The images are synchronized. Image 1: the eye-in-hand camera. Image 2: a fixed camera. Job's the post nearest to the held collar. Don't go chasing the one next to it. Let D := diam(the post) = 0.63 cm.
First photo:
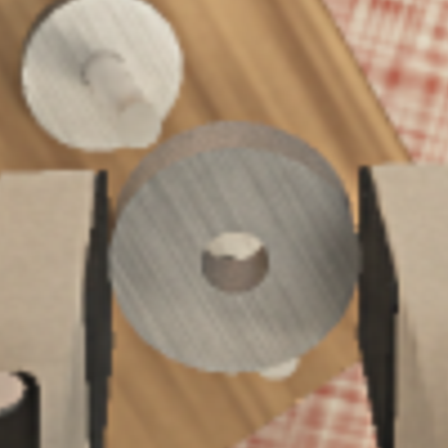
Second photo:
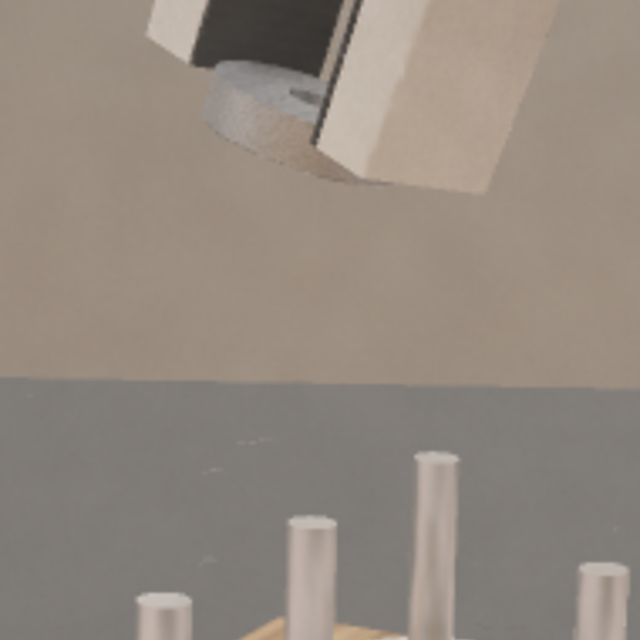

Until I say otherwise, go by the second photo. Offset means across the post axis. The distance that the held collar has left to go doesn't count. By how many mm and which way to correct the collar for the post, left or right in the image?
2.6 mm right
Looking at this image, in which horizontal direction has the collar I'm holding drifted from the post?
To the left.
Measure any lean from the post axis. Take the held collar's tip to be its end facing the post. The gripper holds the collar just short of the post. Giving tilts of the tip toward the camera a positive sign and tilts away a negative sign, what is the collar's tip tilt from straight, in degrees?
-5°
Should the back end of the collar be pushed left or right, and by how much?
Left, 15°
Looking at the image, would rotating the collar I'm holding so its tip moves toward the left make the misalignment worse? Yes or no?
Yes
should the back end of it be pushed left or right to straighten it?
left
